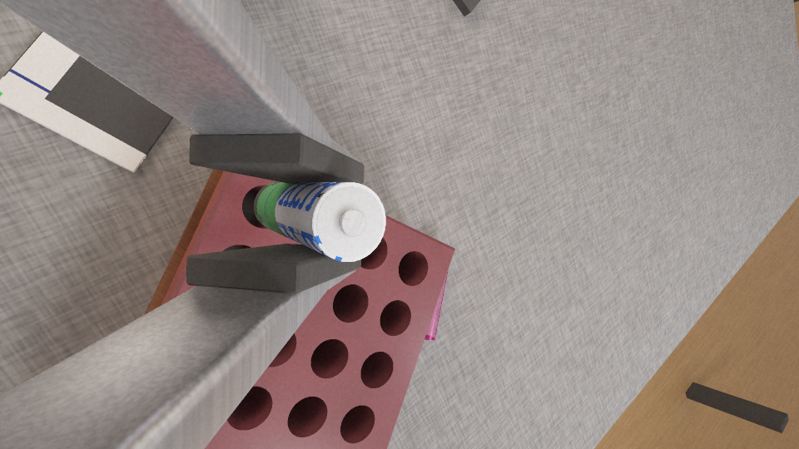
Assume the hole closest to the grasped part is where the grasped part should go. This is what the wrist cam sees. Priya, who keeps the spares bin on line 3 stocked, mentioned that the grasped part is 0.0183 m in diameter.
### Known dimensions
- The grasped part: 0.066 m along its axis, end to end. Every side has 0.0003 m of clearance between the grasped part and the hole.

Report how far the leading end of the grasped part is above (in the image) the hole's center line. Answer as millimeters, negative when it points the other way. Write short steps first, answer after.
Leading end at [279, 206], hole at [265, 206]
Gap along the axis ≈ 26.2 mm
Pushed straight in, it lands at [265, 207]
Its miss has a component of 0.1 px down in the image
Scale that way ≈ 2.31 px/mm
Offset = 0.1 / 2.31 = 0.0 mm
So: 0.0
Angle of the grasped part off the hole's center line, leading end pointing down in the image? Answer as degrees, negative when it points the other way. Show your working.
Leading end at [279, 206]
50 mm back along its center line: [327, 217]
If it were straight, that would be at [323, 205]
The difference has a component of 12.2 px down in the image
At about 3.85 px/mm, that's 12.2 / 3.85 = 3.2 mm
Its back end leans asin(3.2 / 50) = 4° that way, so its leading end points up in the image
So: -4
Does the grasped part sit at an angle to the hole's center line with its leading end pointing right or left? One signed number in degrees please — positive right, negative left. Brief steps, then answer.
Leading end at [279, 206]
50 mm back along its center line: [327, 217]
If it were straight, that would be at [323, 205]
The difference has a component of 4.5 px right
At about 3.7 px/mm, that's 4.5 / 3.7 = 1.2 mm
Its back end leans asin(1.2 / 50) = 1° that way, so its leading end points left
So: -1
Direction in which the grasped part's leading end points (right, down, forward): [-0.52, -0.10, 0.85]
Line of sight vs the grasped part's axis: 14°
